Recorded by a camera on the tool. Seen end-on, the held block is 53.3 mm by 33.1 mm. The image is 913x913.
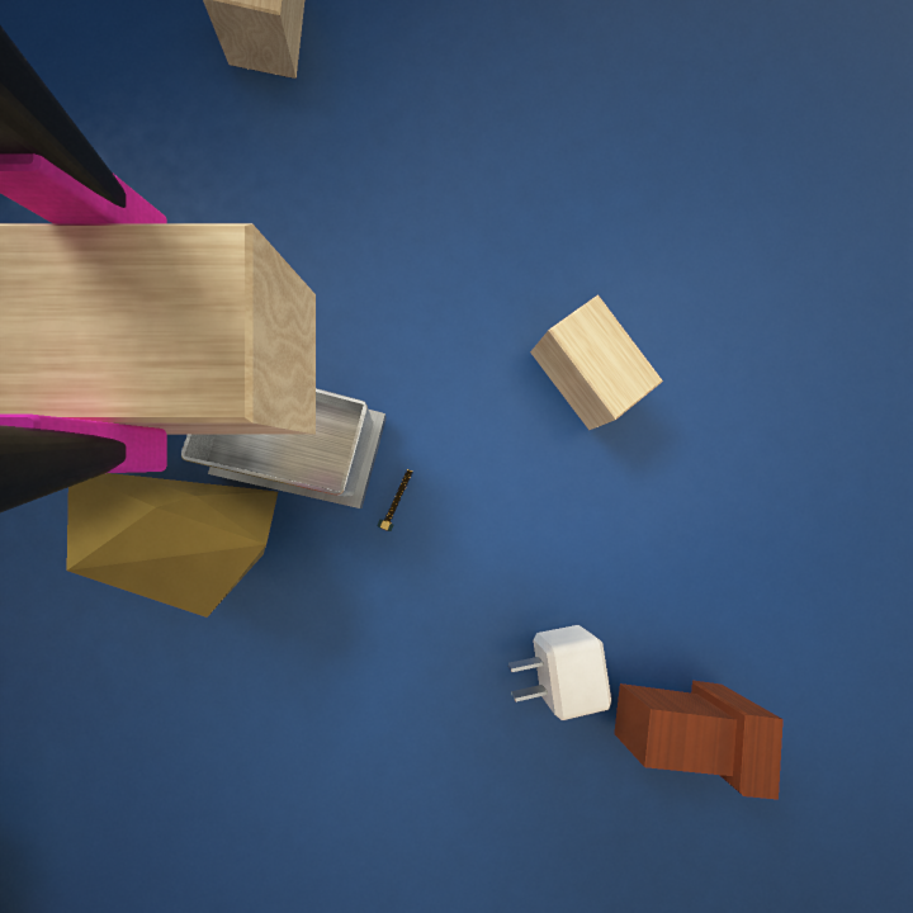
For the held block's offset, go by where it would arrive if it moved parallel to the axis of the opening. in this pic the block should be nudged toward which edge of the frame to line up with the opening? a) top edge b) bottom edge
b
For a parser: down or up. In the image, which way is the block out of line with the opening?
up
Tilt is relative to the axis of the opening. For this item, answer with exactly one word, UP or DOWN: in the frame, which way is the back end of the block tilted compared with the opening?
DOWN
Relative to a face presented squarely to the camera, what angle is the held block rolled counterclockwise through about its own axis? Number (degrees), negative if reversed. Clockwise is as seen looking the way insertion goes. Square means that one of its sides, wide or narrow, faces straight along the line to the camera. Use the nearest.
20
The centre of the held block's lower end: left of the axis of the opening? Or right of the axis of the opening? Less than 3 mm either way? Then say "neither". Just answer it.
neither
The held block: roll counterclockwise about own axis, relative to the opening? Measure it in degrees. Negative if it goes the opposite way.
14
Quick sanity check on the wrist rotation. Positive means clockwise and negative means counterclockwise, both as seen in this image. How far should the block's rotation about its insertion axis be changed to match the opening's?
14°
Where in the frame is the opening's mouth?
[277, 429]
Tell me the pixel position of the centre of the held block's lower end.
[205, 365]
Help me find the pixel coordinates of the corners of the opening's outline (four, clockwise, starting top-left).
[215, 365], [363, 404], [339, 491], [183, 455]
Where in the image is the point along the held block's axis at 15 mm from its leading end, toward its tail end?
[152, 345]
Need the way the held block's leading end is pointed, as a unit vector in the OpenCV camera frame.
[0.00, 0.00, 1.00]
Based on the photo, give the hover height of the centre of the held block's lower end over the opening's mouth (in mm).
50.6
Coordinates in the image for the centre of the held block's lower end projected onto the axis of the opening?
[205, 386]
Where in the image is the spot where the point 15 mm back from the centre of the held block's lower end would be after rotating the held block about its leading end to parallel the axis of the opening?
[165, 337]
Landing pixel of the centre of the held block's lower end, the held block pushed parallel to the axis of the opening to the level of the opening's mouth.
[277, 415]
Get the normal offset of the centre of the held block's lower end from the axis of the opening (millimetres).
5.3
